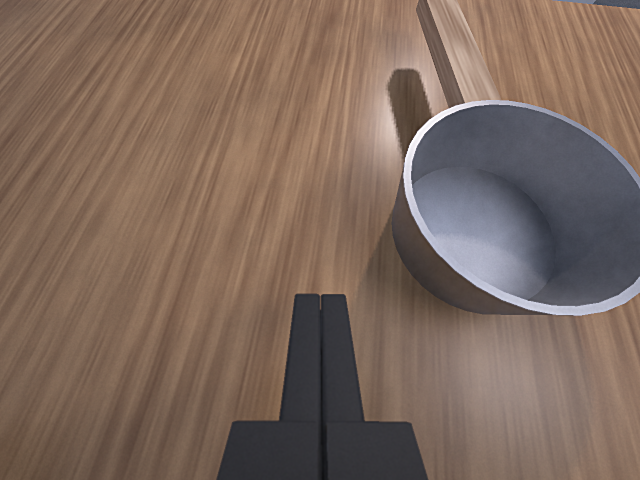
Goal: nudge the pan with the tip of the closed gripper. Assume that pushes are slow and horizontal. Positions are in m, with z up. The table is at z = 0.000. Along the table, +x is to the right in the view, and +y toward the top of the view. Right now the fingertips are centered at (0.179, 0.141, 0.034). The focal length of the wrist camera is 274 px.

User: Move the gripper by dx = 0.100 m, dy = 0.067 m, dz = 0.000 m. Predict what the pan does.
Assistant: It slides along with almost no turn.

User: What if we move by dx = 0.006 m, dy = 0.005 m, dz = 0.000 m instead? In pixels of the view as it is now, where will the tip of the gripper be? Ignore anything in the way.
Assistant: (333, 292)

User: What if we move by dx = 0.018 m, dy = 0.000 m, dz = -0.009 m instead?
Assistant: (358, 307)

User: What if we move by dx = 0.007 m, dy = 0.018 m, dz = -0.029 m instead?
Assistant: (332, 281)

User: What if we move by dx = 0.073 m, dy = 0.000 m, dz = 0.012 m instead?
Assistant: (501, 298)
